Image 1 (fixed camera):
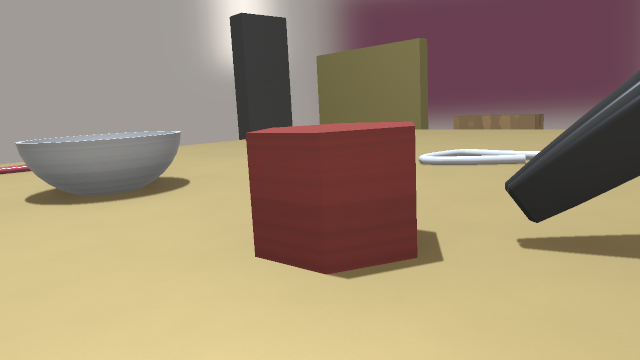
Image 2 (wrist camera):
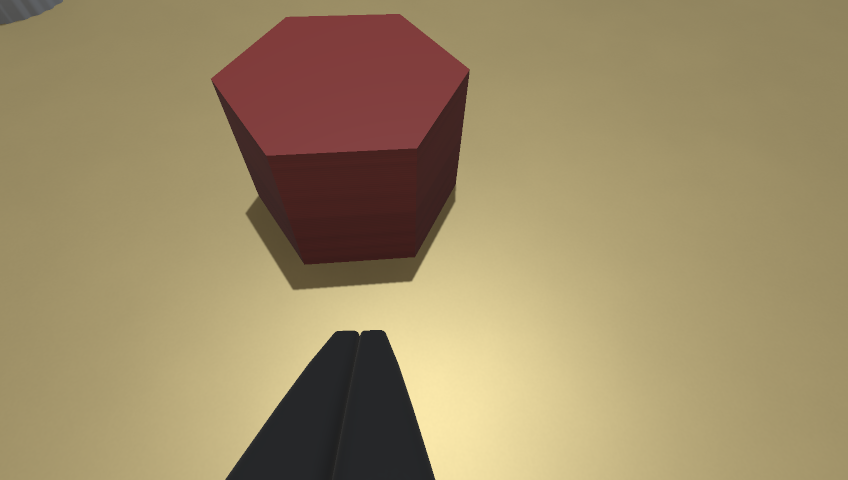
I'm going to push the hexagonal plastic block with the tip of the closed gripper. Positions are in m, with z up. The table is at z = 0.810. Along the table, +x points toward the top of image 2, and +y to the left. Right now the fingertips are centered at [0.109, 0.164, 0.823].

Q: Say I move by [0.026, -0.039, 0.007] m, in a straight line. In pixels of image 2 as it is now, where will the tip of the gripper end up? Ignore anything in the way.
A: [530, 246]

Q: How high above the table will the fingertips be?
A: 0.020 m

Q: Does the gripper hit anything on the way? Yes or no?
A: No
